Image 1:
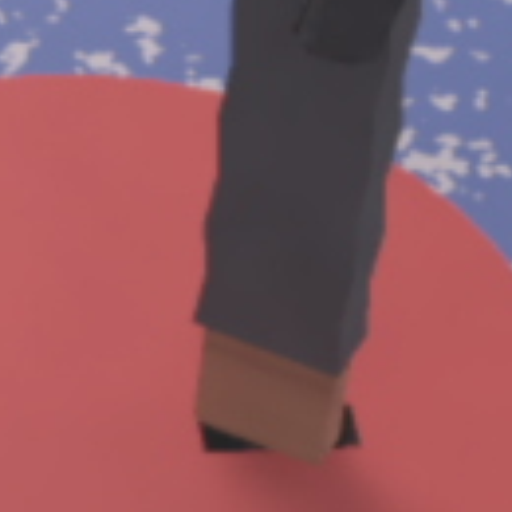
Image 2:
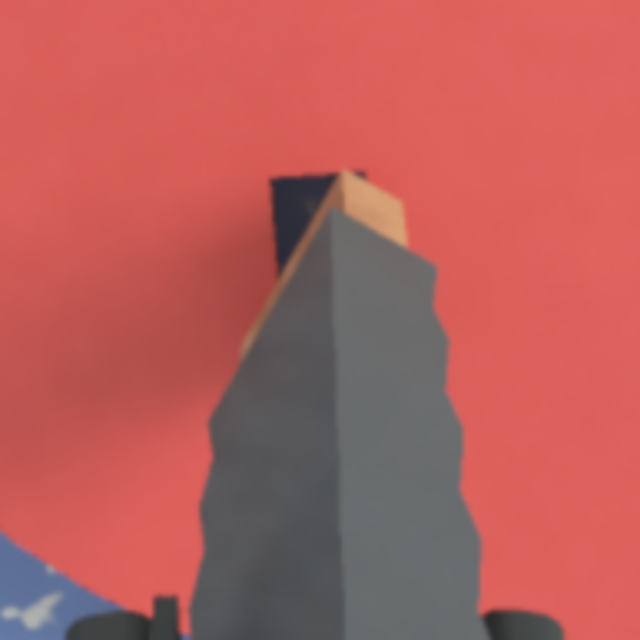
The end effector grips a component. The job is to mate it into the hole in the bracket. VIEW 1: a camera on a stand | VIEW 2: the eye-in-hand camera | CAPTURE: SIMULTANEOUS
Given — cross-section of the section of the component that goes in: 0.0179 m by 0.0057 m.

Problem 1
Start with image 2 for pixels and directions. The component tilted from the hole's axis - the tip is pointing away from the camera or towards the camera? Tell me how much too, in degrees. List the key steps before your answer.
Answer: Tip at [319, 273]
50 mm back along its center line: [323, 517]
If it were straight, that would be at [323, 517]
The difference has a component of 0.0 px towards the camera
At about 13.92 px/mm, that's 0.0 / 13.92 = 0.0 mm
Its back end leans asin(0.0 / 50) = 0° that way
=> 0°
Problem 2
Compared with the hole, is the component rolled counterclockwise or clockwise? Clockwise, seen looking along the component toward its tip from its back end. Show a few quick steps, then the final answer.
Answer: Across its tip, its midline runs from [291, 257] to [346, 288]
Matched to the hole, that would run from [287, 275] to [351, 270]
So it's rolled about 34° clockwise
=> Clockwise
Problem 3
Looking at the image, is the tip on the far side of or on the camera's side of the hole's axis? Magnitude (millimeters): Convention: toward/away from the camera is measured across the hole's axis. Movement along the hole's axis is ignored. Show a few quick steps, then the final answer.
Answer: Image 2: tip at [319, 273], hole at [326, 292]
Image 1: tip at [265, 430], hole at [278, 428]
Let g be the gap along the axis, d the offset away from image 2's camera, and s the offset to the right in image 2
s ≈ -0.6 mm
In image 2 it looks -1.6 mm out along the axis: 0.32 g + 0.95 d = -1.6
In image 1 it looks -0.5 mm out along the axis: 0.73 g + 0.14 d + 0.67 s = -0.5
Solving: g = 0.2 mm, d = -1.8 mm
=> 1.8 mm to the camera's side
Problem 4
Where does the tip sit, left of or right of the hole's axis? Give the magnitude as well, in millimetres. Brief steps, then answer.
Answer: Tip at [319, 273], hole at [326, 292]
Gap along the axis ≈ 0.2 mm
Pushed straight in, it lands at [319, 272]
Its miss has a component of 6.7 px left
Scale that way ≈ 11.69 px/mm
Offset = 6.7 / 11.69 = 0.6 mm
=> 0.6 mm left
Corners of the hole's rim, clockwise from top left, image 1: [194, 409], [350, 403], [361, 447], [204, 453]
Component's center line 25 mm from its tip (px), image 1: [286, 283]
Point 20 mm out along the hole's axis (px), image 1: [295, 311]
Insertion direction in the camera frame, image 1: [-0.05, 0.67, 0.74]
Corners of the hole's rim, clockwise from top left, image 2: [268, 177], [366, 170], [381, 400], [288, 407]
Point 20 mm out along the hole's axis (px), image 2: [328, 376]
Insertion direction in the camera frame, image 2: [-0.03, -0.51, 0.86]
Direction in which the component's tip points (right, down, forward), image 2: [-0.03, -0.51, 0.86]
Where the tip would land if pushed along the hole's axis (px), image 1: [264, 431]
